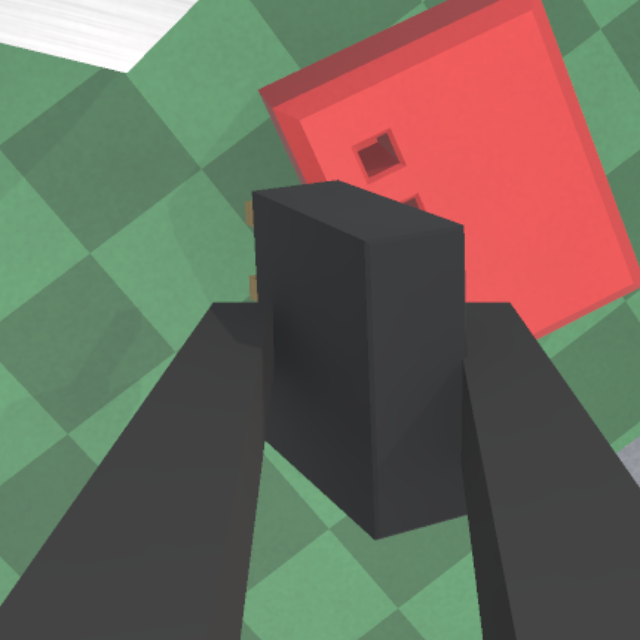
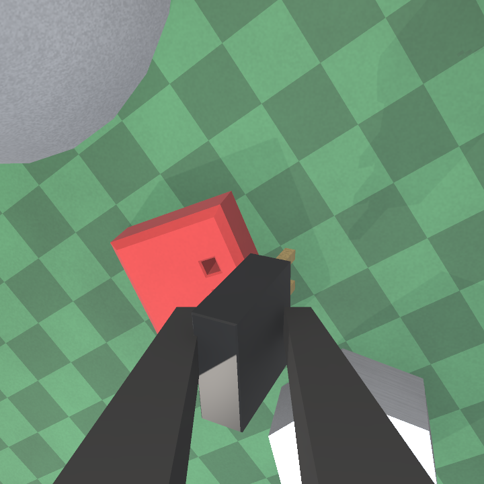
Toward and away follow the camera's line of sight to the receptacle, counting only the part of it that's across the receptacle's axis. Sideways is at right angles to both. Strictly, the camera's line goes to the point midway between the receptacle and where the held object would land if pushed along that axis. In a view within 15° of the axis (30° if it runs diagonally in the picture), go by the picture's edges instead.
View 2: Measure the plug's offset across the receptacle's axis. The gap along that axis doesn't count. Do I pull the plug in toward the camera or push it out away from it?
Push it out away from the camera, 11 mm.
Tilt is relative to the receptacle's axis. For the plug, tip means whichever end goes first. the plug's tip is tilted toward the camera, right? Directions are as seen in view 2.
yes
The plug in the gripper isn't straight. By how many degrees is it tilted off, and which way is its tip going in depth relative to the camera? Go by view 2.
9°, tip toward the camera
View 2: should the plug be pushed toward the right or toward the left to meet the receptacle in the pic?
toward the left
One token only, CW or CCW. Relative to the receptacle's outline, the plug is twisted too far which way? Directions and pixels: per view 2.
CW
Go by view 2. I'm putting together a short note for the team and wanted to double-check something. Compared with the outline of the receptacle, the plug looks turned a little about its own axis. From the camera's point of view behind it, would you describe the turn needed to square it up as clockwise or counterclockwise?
Counterclockwise
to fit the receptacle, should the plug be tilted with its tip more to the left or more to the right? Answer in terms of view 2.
left
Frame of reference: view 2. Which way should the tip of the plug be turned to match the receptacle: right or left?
Left
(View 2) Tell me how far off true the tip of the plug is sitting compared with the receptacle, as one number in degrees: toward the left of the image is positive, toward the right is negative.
-11°
